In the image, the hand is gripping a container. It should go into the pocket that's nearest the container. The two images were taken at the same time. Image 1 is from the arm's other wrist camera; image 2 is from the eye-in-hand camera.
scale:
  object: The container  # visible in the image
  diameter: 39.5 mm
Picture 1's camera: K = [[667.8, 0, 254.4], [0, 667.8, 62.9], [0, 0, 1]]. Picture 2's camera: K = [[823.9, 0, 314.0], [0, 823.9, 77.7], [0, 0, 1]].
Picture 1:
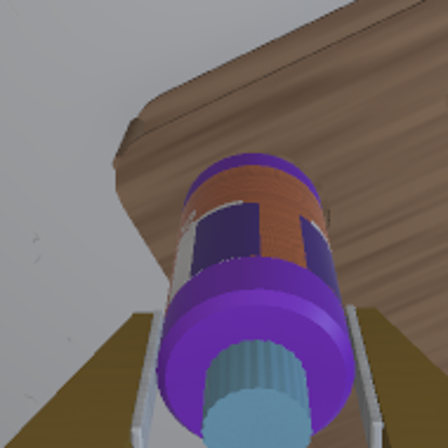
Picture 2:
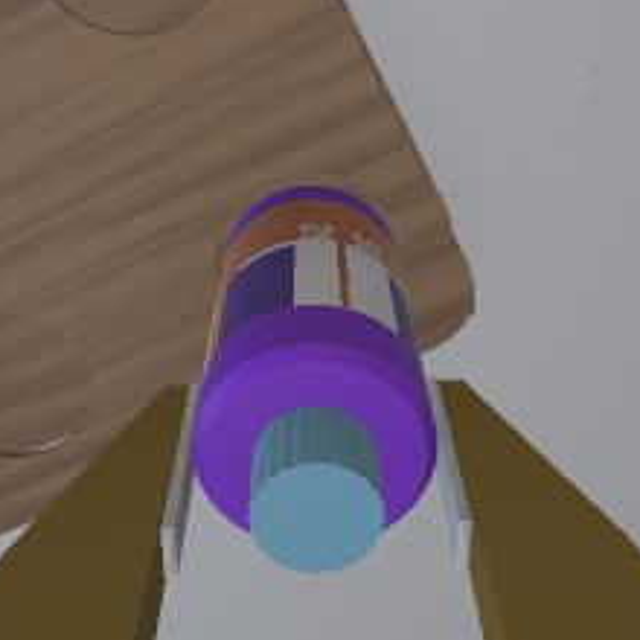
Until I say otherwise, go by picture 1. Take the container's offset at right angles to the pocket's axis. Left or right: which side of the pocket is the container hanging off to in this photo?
left
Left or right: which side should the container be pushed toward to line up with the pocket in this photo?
right
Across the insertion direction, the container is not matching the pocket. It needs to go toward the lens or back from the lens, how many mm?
Back from the lens, 2 mm.
